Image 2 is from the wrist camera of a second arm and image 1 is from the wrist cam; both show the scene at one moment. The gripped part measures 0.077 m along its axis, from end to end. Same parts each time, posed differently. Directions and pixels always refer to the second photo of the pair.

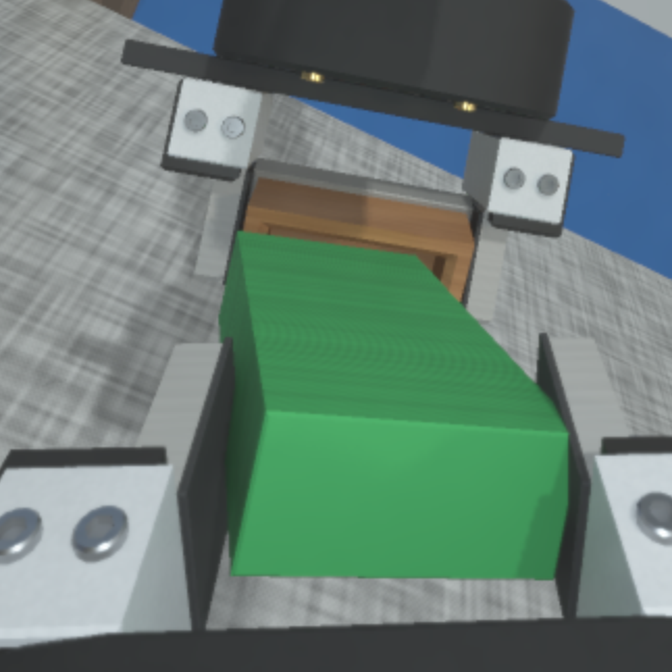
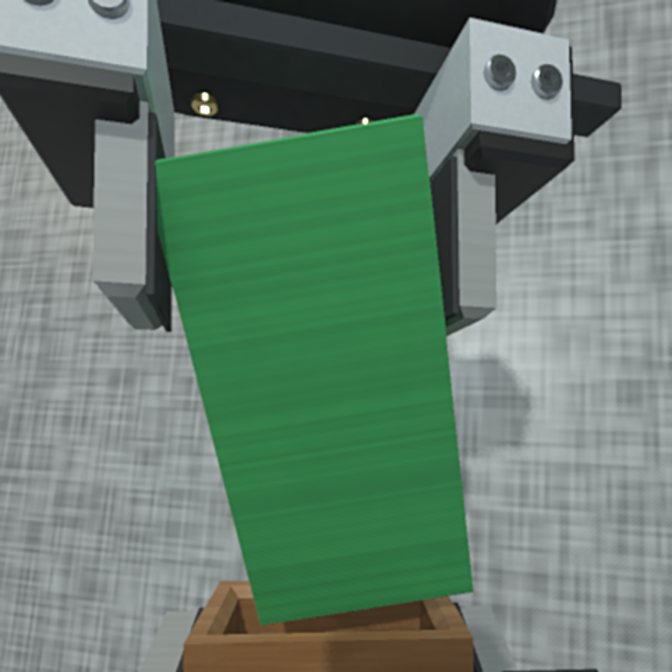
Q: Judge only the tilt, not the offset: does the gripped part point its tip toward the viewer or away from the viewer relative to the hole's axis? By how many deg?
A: 14° away
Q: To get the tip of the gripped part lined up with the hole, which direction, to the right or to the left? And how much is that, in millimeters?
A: 6.8 mm left
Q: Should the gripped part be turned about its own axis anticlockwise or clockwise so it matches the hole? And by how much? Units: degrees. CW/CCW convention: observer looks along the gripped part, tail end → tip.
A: 2° anticlockwise
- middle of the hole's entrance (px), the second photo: (330, 605)
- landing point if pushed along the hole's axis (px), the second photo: (364, 610)
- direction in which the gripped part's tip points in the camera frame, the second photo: [0.16, 0.94, 0.29]

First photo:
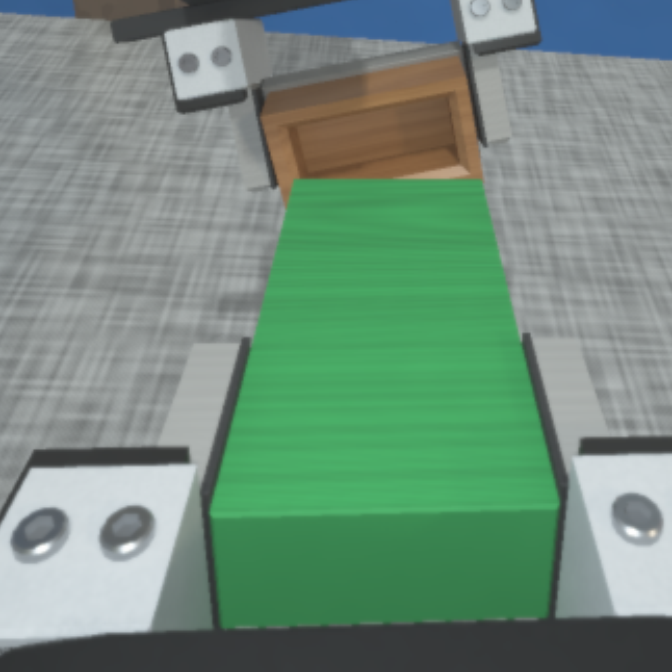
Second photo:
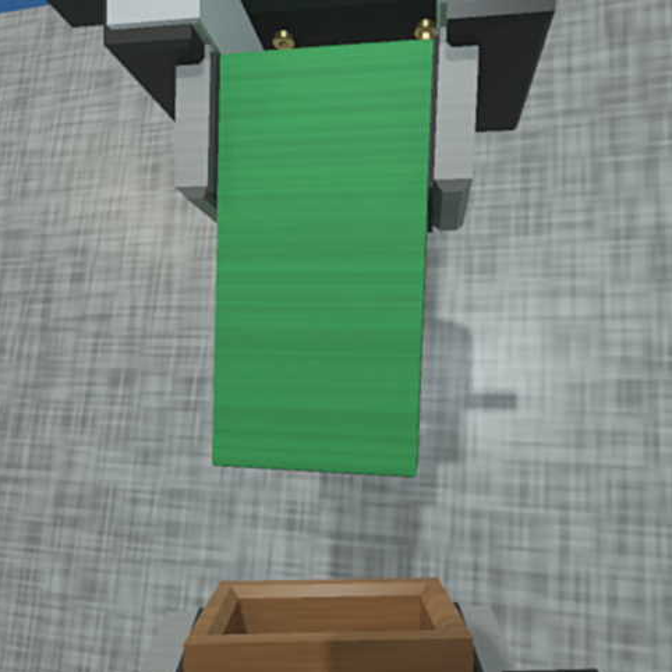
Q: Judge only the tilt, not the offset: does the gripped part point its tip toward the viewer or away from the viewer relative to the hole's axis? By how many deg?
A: 0°
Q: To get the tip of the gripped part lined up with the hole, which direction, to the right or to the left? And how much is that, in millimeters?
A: 1.8 mm right
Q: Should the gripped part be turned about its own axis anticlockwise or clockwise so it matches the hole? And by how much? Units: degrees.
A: 11° anticlockwise
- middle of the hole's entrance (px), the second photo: (330, 605)
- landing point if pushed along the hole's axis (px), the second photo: (321, 601)
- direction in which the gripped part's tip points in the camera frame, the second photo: [-0.03, 1.00, 0.04]

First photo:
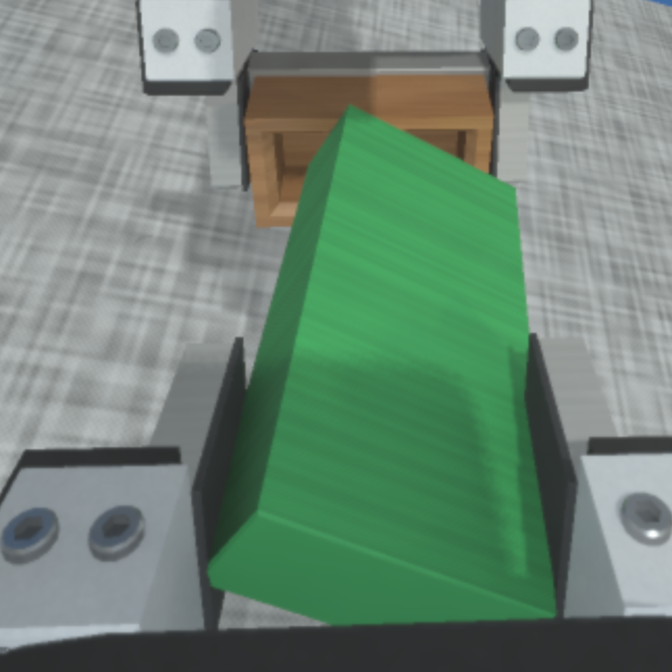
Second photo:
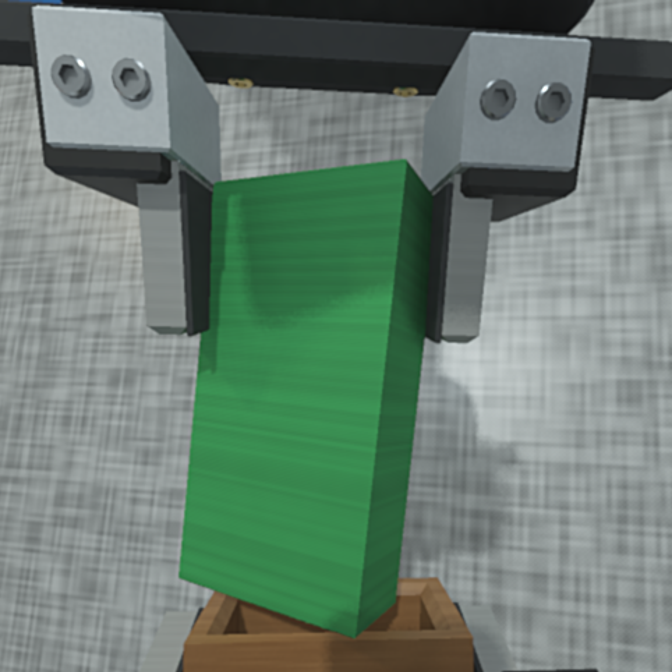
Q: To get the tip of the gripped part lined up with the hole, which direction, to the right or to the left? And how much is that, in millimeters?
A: 8.7 mm right
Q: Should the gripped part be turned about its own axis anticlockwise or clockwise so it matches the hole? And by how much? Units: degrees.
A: 29° anticlockwise
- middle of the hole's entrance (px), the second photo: (330, 605)
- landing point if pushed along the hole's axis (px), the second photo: (286, 612)
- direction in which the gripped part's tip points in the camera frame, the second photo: [-0.10, 0.99, 0.05]

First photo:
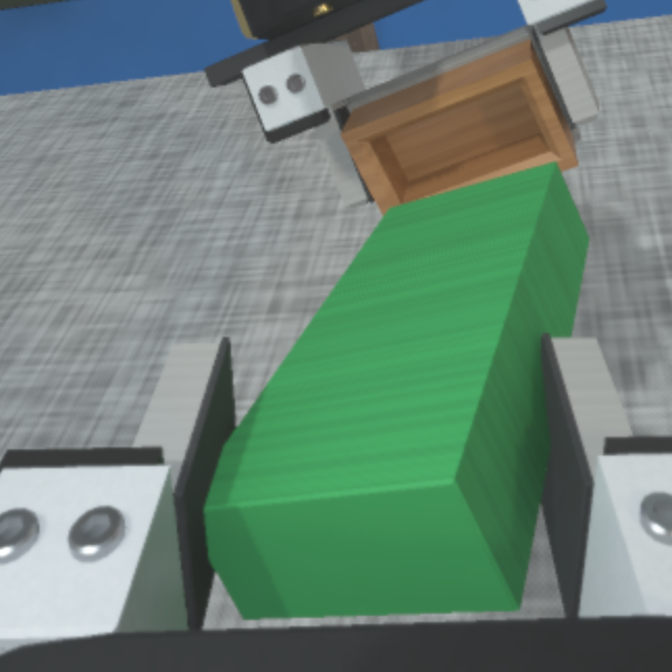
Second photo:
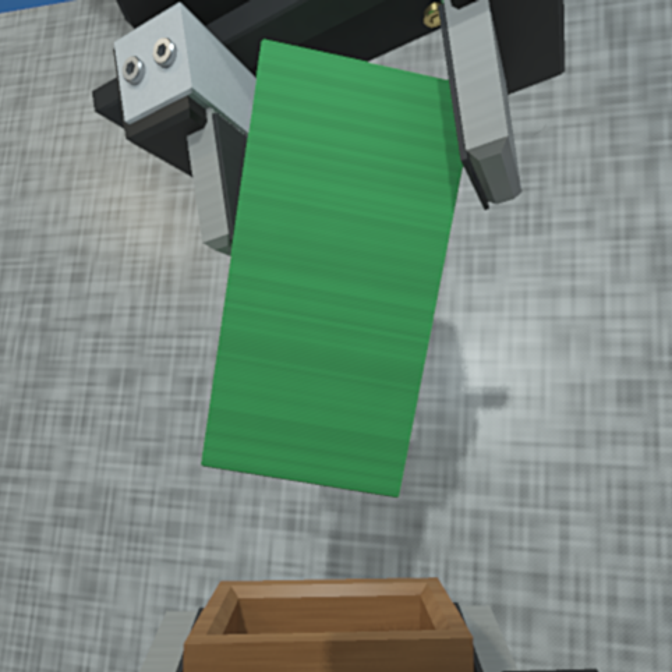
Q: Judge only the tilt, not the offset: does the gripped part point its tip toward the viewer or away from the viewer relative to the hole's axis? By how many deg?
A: 5° away
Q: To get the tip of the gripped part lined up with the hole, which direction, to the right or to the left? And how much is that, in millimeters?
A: 5.4 mm right
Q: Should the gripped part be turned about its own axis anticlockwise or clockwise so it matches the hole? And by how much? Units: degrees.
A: 0°
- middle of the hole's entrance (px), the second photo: (330, 605)
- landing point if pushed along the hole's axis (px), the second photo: (303, 593)
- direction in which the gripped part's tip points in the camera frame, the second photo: [-0.18, 0.98, 0.12]

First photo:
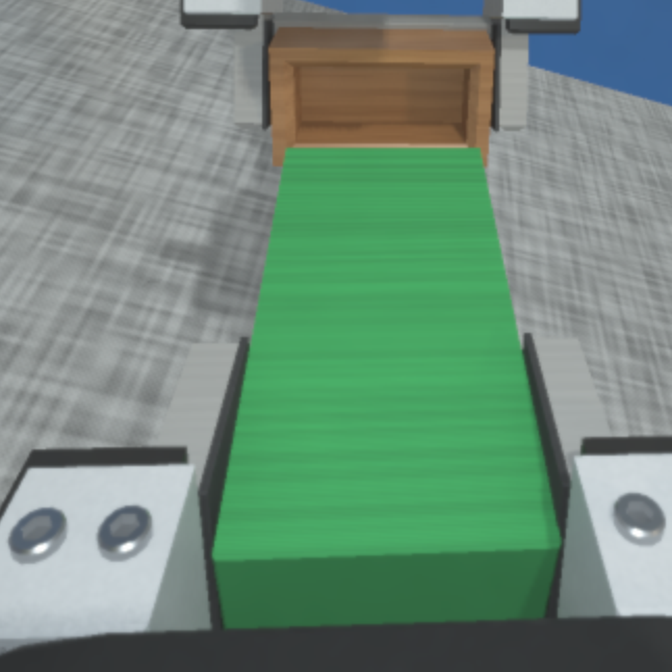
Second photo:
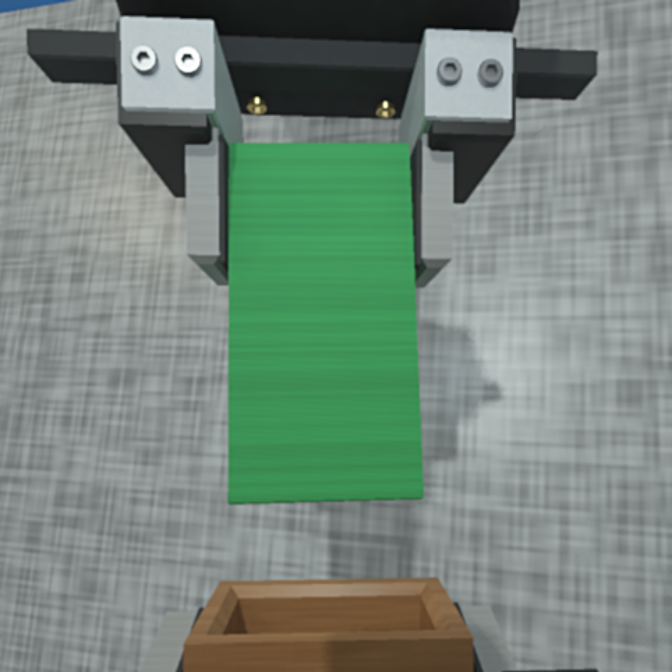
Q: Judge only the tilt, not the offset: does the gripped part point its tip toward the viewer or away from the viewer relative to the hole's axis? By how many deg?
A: 10° toward
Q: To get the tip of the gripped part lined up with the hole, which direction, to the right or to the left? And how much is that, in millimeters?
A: 0.6 mm right
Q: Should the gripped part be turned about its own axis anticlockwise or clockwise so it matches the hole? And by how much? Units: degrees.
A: 0°
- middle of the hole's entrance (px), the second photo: (330, 605)
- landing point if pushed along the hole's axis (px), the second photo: (327, 590)
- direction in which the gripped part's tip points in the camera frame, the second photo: [0.03, 0.99, -0.12]

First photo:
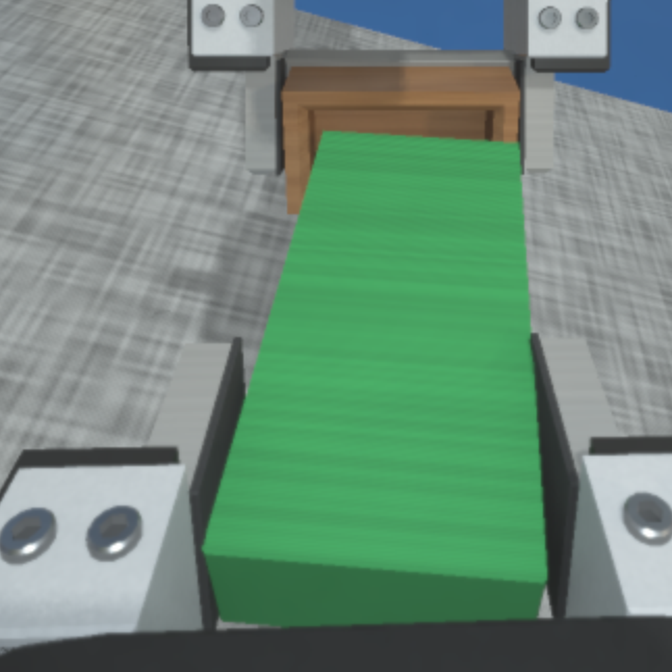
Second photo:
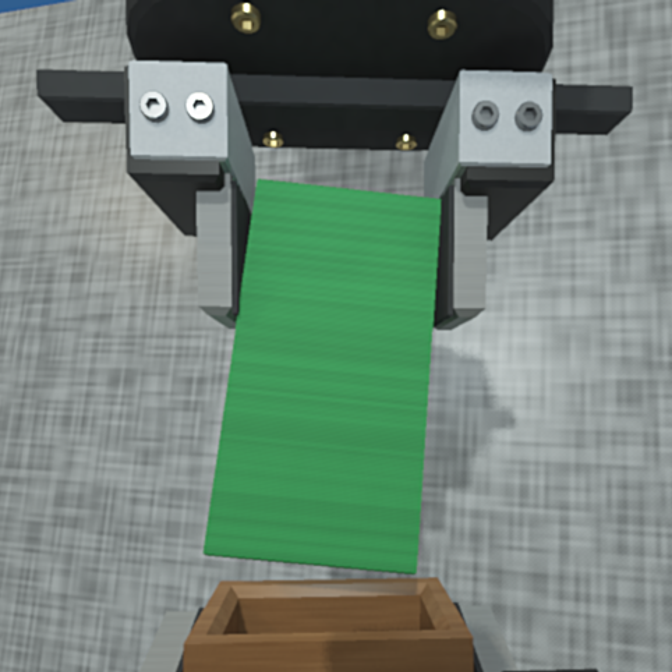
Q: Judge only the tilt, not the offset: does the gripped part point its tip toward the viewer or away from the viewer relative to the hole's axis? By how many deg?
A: 14° toward
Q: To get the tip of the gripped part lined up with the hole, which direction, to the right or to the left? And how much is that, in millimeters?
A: 3.6 mm right
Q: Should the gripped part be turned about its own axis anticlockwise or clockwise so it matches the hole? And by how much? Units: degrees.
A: 1° anticlockwise
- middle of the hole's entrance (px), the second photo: (330, 605)
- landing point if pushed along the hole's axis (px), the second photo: (311, 608)
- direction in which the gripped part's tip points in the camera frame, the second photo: [-0.09, 0.98, -0.19]
